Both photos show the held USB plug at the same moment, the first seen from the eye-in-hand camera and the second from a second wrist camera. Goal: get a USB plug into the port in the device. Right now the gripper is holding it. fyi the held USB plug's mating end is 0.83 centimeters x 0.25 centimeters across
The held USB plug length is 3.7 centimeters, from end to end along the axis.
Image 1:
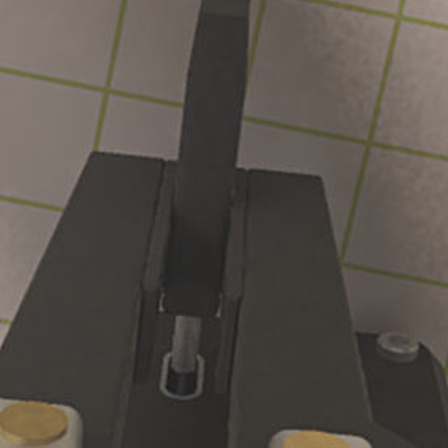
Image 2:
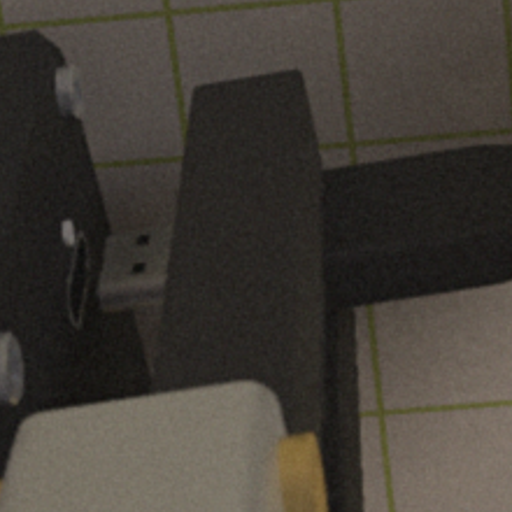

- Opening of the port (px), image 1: (182, 374)
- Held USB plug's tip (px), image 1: (184, 354)
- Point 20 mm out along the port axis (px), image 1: (203, 191)
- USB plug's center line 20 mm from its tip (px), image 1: (206, 170)
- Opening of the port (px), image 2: (78, 279)
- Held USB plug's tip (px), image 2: (104, 273)
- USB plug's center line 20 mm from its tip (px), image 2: (347, 234)
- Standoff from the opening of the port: 0.21 cm
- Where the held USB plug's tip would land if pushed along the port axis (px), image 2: (78, 277)
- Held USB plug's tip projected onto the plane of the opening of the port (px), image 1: (182, 373)
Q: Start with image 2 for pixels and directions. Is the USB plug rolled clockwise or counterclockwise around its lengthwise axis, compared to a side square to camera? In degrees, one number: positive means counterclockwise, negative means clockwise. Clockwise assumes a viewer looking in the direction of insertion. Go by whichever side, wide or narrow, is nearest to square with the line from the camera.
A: 35
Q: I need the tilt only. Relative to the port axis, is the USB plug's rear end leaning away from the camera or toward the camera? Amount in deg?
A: 0 deg
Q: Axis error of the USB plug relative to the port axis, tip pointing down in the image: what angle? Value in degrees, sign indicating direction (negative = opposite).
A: 0
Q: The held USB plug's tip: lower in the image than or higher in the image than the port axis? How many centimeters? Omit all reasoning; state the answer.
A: Higher, 0.01 cm
